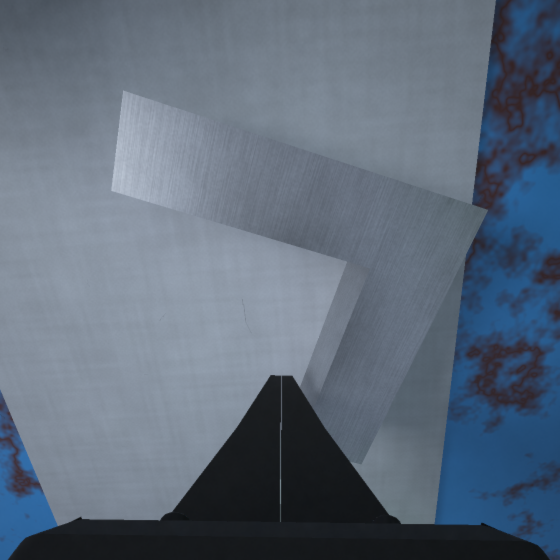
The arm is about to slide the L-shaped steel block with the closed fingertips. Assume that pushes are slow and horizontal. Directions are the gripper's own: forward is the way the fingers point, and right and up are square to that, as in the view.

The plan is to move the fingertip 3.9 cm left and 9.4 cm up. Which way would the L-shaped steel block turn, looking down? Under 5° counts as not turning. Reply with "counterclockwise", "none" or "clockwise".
clockwise

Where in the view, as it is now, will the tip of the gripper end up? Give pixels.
(164, 131)

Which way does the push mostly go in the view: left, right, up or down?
up

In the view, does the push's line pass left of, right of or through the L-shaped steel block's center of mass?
Left of it

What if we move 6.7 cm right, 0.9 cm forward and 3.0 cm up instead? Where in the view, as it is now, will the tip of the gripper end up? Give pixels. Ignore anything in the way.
(442, 306)

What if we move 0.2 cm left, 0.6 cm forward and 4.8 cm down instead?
(276, 457)
